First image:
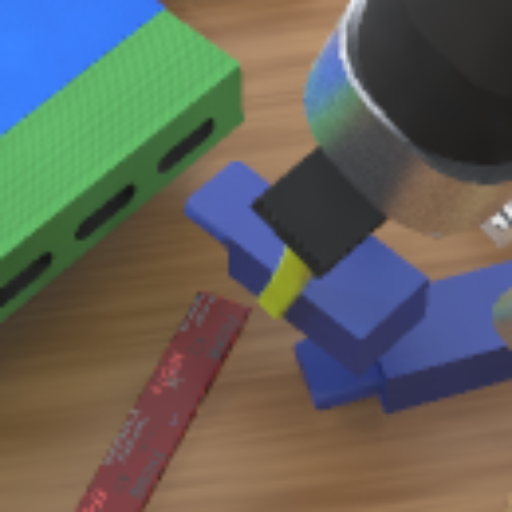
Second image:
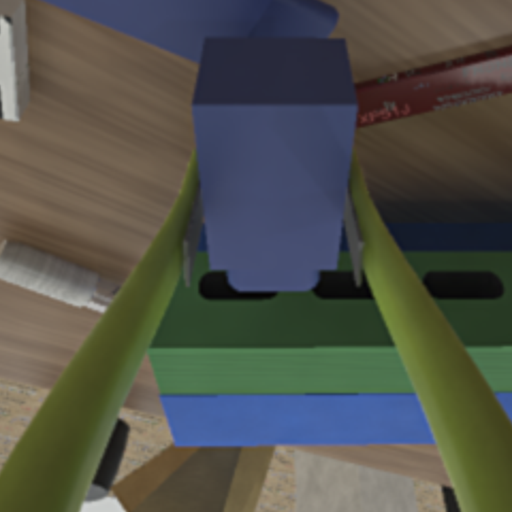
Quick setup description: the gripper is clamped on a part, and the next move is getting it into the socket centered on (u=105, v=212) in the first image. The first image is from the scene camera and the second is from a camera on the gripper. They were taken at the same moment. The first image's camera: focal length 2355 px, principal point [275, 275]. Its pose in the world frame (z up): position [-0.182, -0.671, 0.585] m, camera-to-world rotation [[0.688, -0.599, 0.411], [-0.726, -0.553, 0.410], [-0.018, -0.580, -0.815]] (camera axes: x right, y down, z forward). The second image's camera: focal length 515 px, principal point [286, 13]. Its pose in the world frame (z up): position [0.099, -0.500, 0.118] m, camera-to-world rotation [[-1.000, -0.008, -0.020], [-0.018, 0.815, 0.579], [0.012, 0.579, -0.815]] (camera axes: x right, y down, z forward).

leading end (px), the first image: [211, 186]
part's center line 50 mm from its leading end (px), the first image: [339, 286]
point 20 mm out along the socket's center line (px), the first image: [154, 250]
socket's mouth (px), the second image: [351, 284]
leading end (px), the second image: [273, 276]
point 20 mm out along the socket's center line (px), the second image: [358, 248]
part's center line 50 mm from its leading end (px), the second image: [274, 144]
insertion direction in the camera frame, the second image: [-0.02, 0.82, 0.58]
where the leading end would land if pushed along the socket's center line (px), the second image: [273, 314]
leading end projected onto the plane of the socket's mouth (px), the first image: [160, 148]

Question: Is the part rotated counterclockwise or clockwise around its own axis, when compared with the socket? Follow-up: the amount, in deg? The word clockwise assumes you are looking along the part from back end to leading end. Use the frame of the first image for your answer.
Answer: 0 degrees

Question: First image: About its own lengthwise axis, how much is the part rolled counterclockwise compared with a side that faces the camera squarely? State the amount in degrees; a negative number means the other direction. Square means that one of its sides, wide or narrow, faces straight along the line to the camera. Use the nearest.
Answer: -27

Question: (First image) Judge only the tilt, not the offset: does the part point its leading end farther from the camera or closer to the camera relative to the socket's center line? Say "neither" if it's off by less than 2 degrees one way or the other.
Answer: neither

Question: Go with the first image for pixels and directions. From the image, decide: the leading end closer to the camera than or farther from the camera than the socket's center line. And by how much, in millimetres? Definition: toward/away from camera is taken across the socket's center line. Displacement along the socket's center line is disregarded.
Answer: farther, 3 mm

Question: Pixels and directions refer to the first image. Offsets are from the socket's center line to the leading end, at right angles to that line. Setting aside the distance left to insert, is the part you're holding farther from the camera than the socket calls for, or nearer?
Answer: Farther

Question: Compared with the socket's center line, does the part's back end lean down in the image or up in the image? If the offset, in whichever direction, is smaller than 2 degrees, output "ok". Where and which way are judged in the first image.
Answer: ok

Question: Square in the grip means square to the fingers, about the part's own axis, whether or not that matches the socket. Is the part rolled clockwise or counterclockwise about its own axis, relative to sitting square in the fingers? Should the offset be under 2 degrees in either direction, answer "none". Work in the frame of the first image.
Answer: none
